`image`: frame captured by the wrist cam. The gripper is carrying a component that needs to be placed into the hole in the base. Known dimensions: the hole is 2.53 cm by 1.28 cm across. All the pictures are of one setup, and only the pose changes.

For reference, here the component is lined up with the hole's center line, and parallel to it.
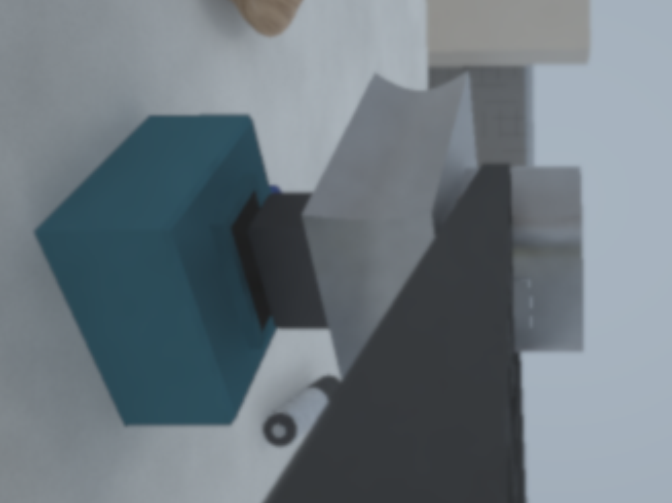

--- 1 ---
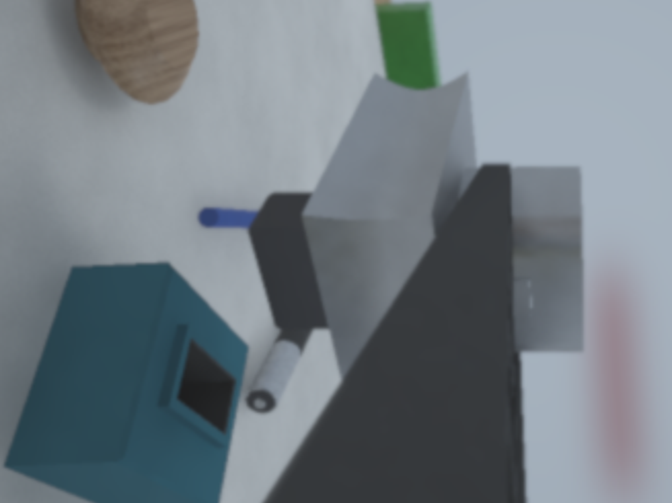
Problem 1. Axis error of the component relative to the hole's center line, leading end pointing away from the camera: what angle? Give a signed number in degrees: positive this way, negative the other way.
0

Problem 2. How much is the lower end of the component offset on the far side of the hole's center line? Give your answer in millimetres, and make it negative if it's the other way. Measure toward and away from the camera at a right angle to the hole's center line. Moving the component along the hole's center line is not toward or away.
-22.4

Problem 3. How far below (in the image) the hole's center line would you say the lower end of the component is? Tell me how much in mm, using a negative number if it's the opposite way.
-26.0

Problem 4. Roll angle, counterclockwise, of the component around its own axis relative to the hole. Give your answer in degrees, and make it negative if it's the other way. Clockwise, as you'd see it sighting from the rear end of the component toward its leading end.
-24
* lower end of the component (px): (271, 261)
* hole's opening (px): (209, 388)
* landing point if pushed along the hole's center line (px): (160, 266)

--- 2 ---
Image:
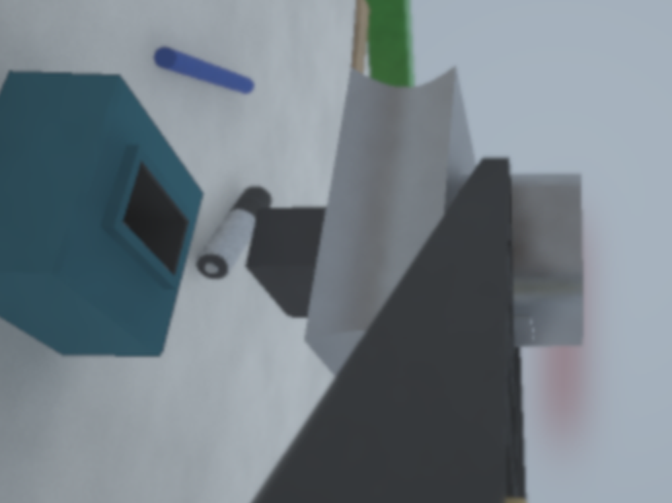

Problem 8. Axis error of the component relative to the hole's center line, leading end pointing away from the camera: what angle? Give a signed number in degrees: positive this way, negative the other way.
+4

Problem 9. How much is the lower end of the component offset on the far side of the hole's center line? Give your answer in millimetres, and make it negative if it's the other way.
-4.9

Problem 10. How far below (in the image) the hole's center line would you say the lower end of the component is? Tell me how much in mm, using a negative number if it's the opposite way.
+8.4

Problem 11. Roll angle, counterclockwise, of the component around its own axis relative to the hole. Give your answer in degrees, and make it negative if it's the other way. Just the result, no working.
-2
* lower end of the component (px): (272, 265)
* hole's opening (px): (158, 221)
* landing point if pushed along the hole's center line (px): (145, 262)

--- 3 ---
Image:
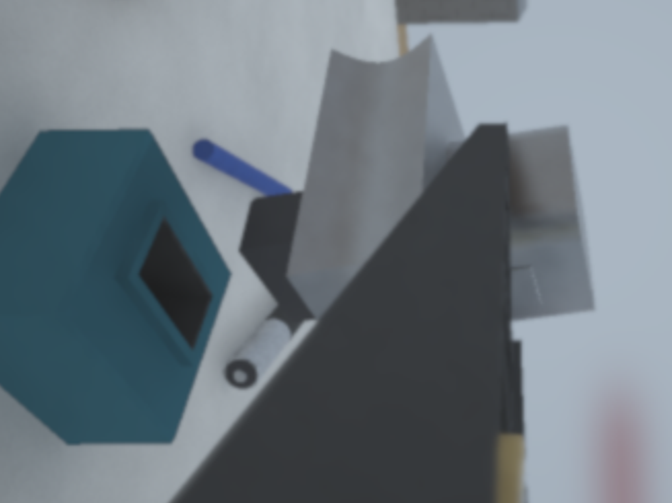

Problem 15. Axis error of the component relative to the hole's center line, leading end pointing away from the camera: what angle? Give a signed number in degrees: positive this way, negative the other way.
+3

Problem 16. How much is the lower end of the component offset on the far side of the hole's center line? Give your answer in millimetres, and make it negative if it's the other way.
+3.1

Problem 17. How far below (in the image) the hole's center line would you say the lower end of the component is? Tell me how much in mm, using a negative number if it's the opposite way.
-4.3

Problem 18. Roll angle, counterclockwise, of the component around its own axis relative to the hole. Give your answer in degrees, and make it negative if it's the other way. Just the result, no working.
+1
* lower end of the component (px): (270, 262)
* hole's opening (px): (179, 285)
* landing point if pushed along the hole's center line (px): (187, 263)
